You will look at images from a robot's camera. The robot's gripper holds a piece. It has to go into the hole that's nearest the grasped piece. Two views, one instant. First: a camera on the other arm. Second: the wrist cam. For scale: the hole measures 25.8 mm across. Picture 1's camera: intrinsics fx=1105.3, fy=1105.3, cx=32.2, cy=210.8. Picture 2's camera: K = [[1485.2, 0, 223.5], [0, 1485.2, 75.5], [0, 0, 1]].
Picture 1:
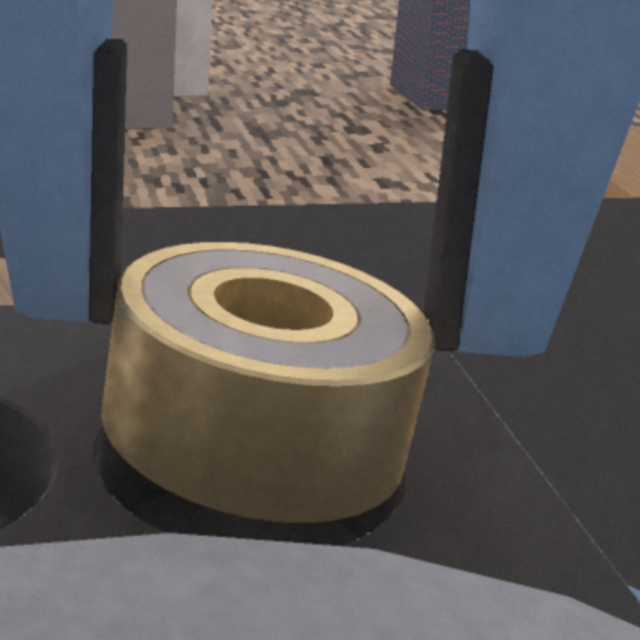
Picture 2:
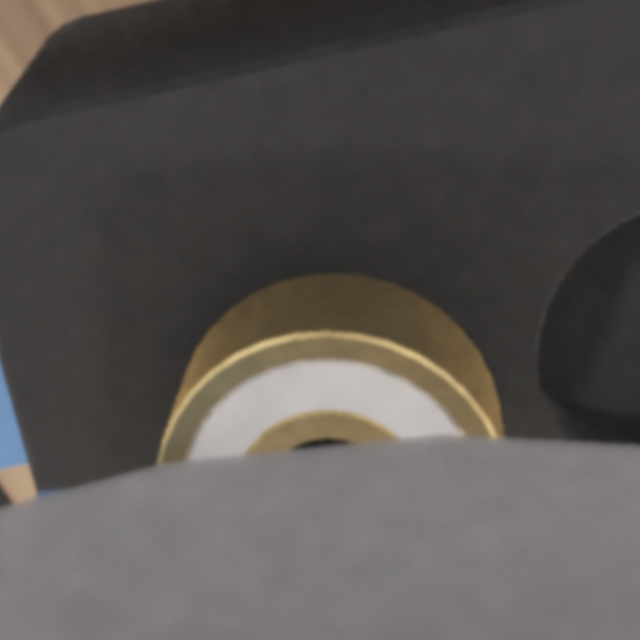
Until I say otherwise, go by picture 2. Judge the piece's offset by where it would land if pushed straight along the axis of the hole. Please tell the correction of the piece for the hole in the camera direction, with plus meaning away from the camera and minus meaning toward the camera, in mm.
+3 mm
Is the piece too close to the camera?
Yes.
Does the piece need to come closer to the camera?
No.
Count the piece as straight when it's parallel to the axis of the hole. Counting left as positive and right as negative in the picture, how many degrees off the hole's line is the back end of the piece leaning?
6°
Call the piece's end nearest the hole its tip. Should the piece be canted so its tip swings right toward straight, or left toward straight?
Left
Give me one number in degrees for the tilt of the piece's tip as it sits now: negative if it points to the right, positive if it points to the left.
-6°
